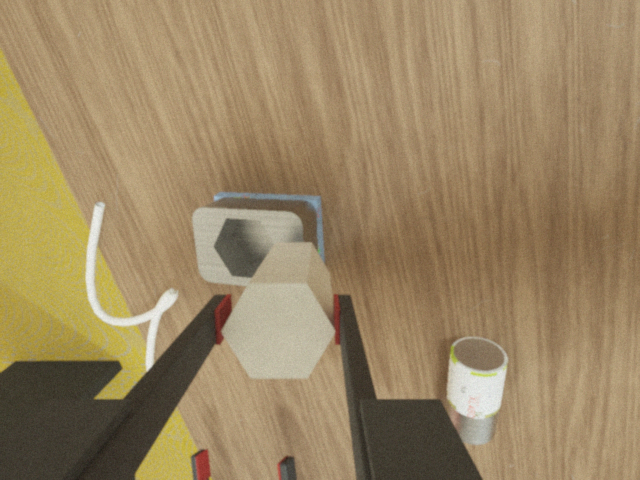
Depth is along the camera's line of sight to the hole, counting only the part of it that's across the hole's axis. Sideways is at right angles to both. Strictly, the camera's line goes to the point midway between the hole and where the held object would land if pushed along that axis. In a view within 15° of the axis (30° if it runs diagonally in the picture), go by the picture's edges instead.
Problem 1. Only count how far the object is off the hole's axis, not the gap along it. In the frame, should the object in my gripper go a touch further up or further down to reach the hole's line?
up

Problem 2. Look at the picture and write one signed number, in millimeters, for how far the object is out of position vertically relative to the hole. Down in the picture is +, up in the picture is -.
+28 mm

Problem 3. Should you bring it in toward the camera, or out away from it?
Out away from it

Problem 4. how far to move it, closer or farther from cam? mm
farther, 21 mm

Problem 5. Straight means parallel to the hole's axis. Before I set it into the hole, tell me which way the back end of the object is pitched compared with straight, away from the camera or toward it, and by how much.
Toward the camera by 19°
